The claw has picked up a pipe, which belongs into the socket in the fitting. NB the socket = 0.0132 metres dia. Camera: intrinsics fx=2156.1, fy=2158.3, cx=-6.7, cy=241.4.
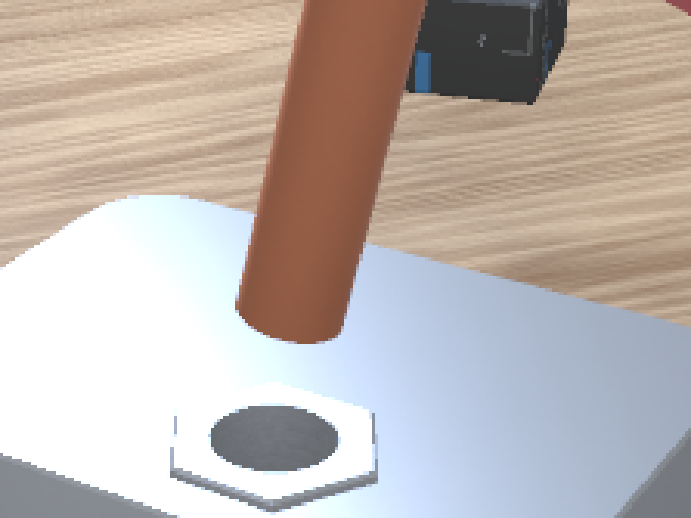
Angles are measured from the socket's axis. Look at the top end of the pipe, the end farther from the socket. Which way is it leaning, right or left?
Right

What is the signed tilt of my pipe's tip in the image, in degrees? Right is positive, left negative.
-11°
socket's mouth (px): [273, 437]

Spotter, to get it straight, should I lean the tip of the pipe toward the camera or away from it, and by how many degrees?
Toward the camera, 2°

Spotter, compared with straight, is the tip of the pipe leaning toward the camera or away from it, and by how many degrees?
Away from the camera, 2°
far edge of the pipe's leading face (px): [289, 286]
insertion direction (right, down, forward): [0.05, 0.90, 0.44]
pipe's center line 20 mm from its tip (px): [331, 138]
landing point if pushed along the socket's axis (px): [287, 415]

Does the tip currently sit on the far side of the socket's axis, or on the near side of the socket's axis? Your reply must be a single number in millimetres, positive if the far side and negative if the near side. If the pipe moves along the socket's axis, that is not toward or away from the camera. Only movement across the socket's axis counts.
+4.4

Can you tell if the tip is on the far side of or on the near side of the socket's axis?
far side
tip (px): [289, 314]
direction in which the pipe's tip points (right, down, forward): [-0.14, 0.86, 0.49]
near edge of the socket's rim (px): [272, 472]
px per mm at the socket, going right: 9.9
